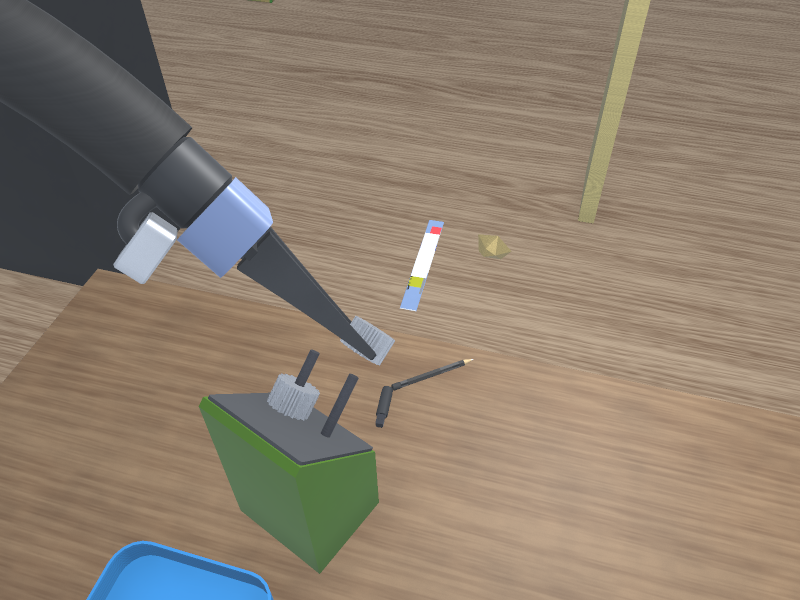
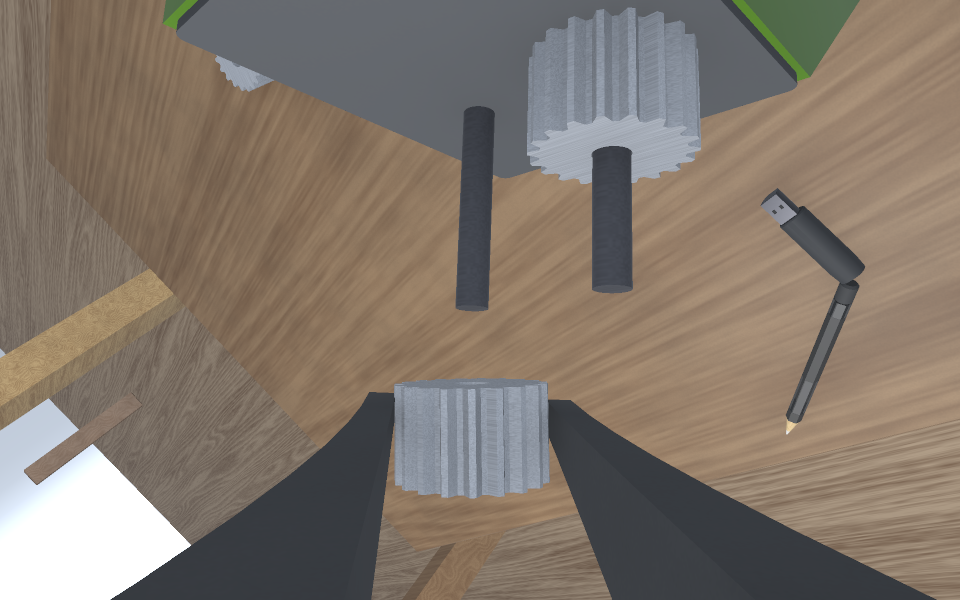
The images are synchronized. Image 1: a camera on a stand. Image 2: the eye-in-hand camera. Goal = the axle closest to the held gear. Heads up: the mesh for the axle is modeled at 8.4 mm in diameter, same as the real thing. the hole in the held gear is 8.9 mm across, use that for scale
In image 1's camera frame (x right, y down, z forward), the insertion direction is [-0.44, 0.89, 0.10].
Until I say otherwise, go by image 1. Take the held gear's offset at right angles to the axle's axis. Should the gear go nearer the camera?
No
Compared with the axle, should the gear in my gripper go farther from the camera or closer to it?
It should go farther from the camera.
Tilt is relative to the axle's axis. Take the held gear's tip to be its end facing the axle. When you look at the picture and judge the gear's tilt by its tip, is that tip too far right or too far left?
The tip is too far left.
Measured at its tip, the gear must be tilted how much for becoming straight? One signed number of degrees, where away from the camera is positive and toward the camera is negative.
+5°
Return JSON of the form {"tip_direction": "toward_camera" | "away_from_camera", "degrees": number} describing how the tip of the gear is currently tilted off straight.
{"tip_direction": "toward_camera", "degrees": 5}
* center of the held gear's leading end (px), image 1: (360, 352)
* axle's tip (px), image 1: (353, 376)
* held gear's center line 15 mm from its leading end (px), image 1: (370, 336)
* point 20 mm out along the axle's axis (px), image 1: (364, 353)
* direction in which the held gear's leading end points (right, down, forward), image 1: [-0.53, 0.85, 0.00]
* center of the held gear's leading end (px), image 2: (470, 383)
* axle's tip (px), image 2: (471, 308)
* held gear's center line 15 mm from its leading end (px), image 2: (471, 445)
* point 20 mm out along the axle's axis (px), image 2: (468, 387)
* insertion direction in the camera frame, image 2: [0.04, -0.98, 0.19]
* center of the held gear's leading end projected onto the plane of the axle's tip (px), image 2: (473, 305)
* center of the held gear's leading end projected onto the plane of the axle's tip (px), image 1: (349, 374)
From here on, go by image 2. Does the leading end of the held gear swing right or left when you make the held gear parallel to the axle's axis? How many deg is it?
3 degrees right
